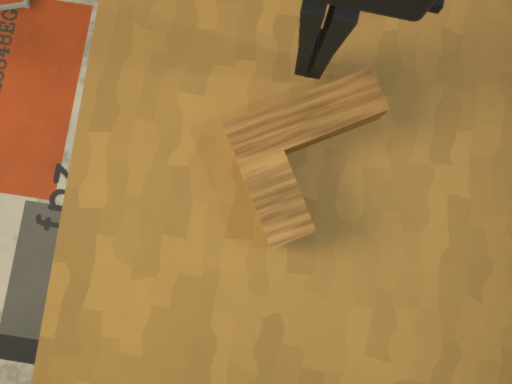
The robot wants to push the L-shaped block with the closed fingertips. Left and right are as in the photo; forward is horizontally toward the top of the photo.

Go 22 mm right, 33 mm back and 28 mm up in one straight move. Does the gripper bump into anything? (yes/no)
yes
